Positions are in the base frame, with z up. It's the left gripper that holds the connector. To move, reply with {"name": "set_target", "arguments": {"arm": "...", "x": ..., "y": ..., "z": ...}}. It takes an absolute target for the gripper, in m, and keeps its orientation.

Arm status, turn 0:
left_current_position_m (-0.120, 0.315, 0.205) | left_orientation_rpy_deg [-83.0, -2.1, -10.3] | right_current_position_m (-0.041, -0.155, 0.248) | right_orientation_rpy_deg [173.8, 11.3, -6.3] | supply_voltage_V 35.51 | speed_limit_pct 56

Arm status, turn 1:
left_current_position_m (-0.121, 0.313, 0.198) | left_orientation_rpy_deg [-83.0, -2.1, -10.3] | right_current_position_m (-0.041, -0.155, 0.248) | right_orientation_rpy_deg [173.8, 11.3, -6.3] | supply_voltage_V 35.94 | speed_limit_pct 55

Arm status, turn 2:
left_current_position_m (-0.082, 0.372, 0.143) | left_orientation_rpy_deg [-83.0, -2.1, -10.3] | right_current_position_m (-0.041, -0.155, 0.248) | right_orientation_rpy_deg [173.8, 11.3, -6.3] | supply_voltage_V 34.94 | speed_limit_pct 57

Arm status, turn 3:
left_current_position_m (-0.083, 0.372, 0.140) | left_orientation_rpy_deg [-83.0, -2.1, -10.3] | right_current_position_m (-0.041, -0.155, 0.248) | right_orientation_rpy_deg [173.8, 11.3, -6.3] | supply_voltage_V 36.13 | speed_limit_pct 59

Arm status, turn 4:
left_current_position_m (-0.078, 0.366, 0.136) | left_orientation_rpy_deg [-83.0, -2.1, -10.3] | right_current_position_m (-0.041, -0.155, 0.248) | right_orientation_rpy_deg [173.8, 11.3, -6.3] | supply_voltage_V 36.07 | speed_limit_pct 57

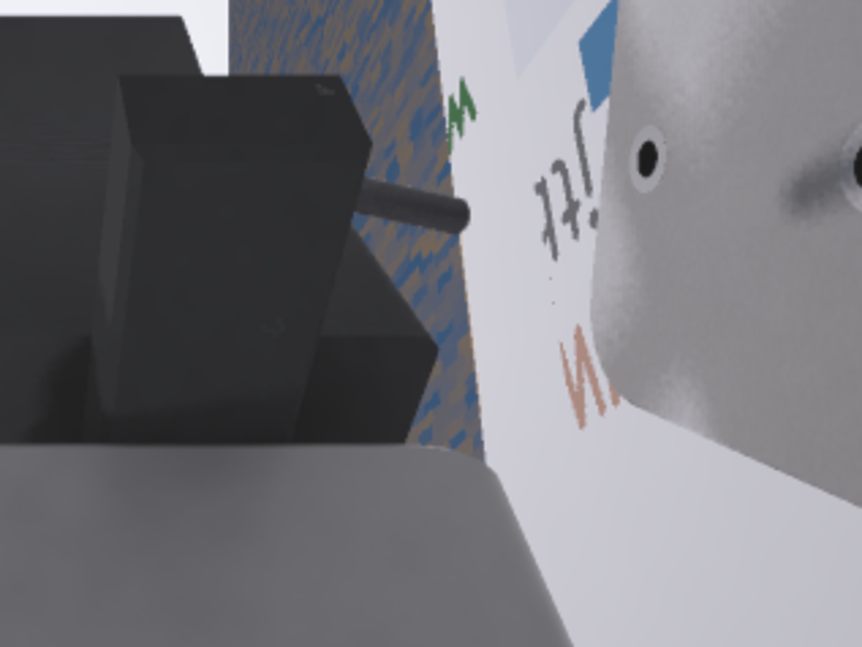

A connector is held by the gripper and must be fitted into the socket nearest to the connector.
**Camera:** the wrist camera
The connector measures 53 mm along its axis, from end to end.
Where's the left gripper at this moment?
(-0.078, 0.366, 0.136)
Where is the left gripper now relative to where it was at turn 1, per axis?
(0.043, 0.053, -0.062)
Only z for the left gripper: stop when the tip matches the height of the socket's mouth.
{"name": "set_target", "arguments": {"arm": "left", "x": -0.078, "y": 0.366, "z": 0.114}}
